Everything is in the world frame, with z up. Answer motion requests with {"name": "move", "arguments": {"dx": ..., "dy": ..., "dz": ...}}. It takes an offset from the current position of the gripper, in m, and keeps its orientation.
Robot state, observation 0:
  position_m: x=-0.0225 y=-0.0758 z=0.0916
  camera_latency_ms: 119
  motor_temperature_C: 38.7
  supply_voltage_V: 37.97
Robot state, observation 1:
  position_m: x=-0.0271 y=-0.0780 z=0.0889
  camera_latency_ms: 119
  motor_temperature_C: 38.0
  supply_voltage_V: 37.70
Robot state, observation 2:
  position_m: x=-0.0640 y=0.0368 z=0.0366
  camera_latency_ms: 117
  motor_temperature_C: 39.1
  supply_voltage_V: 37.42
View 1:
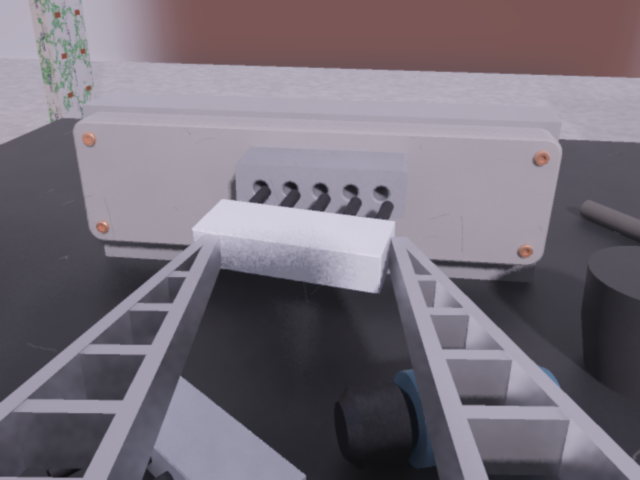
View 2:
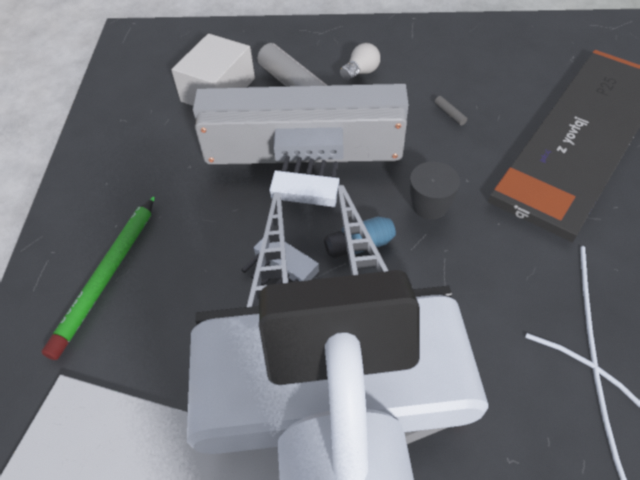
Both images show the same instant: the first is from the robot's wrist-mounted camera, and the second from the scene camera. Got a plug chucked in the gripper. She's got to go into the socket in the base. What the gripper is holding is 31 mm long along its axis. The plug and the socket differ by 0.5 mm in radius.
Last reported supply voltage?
37.42 V

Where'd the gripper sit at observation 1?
x=-0.0271 y=-0.0780 z=0.0889
